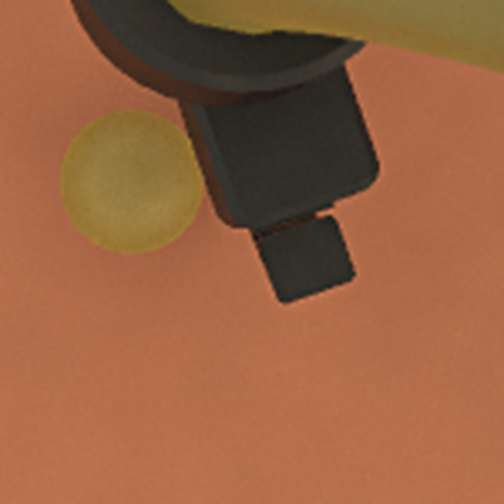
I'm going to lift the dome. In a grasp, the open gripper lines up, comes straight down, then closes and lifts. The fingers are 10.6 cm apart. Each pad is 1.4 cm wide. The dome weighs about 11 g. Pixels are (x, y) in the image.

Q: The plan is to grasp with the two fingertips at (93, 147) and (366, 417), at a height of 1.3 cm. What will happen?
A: A finger hits the dome on the way in.
